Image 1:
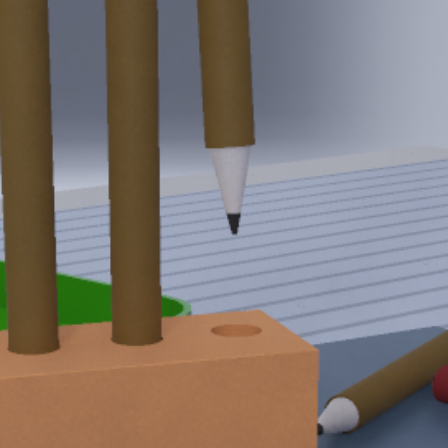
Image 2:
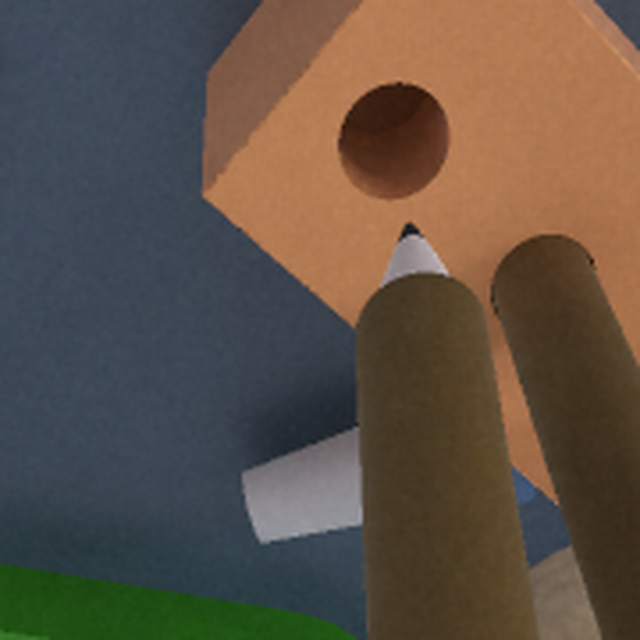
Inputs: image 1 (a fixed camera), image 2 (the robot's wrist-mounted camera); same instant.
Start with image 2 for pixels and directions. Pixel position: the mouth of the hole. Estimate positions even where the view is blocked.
(393,142)
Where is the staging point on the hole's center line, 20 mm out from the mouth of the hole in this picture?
(409,208)
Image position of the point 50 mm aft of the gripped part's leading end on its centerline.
(440,528)
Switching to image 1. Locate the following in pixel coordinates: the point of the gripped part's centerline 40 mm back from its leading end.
(225,63)
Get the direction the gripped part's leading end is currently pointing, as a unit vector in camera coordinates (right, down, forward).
[0.07, 0.97, 0.22]
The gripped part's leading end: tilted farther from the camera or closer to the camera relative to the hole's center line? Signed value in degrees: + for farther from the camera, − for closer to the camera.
-4.1
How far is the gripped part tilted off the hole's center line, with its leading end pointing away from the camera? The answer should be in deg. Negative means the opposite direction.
-4.1
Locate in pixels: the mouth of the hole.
(236,330)
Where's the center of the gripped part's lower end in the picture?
(234,234)
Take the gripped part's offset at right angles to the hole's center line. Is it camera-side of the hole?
No.
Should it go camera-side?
Yes.
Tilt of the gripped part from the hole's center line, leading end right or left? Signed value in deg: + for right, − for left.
3.1
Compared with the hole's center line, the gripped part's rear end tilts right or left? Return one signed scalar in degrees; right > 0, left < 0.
-3.1
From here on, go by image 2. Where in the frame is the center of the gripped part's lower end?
(409,228)
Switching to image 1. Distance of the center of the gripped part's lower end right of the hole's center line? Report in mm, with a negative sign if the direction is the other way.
0
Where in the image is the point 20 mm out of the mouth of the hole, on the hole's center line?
(236,249)
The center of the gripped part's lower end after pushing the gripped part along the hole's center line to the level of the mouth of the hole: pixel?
(234,329)
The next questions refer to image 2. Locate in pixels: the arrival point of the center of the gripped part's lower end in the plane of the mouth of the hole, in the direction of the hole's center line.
(390,149)
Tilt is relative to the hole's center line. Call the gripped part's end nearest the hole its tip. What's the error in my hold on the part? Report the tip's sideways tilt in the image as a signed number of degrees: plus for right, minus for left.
3.3°
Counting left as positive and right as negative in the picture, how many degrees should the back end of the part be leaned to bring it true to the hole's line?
-3.3°
